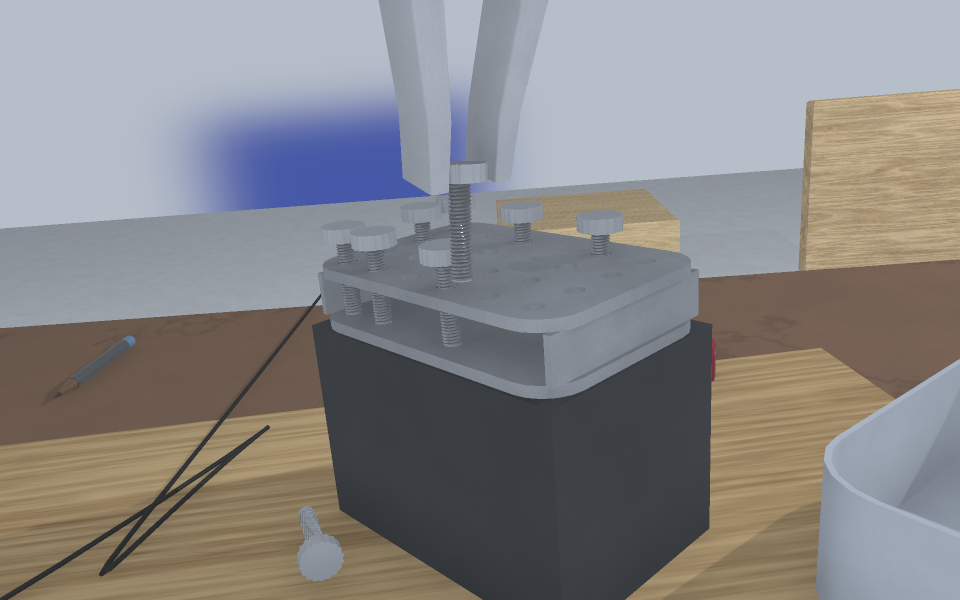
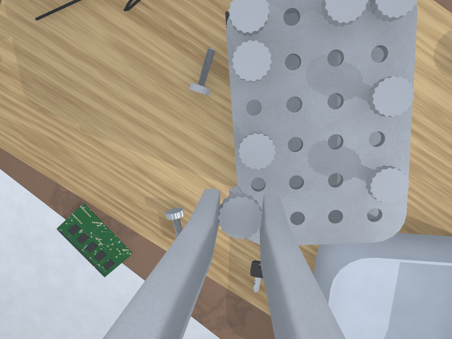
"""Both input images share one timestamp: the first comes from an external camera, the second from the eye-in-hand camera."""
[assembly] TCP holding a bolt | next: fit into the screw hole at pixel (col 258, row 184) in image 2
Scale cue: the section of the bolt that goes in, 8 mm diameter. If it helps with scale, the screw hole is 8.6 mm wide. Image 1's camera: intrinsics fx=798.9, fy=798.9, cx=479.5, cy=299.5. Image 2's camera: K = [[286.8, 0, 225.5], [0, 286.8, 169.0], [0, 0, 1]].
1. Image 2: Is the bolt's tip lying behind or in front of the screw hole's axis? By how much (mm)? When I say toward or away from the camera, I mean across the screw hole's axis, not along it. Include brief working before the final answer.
Image 2: tip at [235, 192], screw hole at [258, 184]
Image 1: tip at [462, 280], screw hole at [487, 295]
Let g be the gap along the axis, d the offset away from image 2's camera, and s the offset to the right in image 2
s ≈ -12.8 mm
In image 2 it looks 3.2 mm out along the axis: 0.26 g + 0.95 d + 0.14 s = 3.2
In image 1 it looks 6.1 mm out along the axis: 0.95 g - 0.24 d + 0.19 s = 6.1
Solving: g = 9.6 mm, d = 2.6 mm
So: behind, 2.6 mm

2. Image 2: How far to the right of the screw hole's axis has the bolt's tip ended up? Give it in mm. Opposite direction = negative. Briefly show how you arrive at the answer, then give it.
Tip at [235, 192], screw hole at [258, 184]
Gap along the axis ≈ 9.6 mm
Pushed straight in, it lands at [236, 188]
Its miss has a component of 21.6 px to the left
Scale that way ≈ 1.69 px/mm
Offset = 21.6 / 1.69 = 12.8 mm
So: -12.8

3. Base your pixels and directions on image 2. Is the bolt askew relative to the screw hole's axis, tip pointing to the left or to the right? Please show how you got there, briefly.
Tip at [235, 192]
30 mm back along its center line: [239, 210]
If it were straight, that would be at [232, 211]
The difference has a component of 6.1 px to the right
At about 2.18 px/mm, that's 6.1 / 2.18 = 2.8 mm
Its tail end leans asin(2.8 / 30) = 5° that way, so its tip points to the left
So: left

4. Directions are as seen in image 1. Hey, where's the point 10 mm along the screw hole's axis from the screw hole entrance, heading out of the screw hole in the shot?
[485, 269]

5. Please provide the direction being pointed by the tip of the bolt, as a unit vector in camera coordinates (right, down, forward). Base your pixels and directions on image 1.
[0.02, 0.97, 0.23]

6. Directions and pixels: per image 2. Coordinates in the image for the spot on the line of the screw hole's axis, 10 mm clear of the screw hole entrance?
[258, 189]

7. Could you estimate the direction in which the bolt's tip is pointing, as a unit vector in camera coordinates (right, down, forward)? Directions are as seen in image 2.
[-0.02, -0.19, 0.98]

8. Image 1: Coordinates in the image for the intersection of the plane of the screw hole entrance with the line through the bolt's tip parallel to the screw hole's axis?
[464, 306]

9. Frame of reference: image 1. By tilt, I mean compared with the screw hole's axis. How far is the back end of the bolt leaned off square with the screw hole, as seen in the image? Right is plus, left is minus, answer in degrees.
3°

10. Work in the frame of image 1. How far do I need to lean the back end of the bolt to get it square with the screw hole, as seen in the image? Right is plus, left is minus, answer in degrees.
-3°
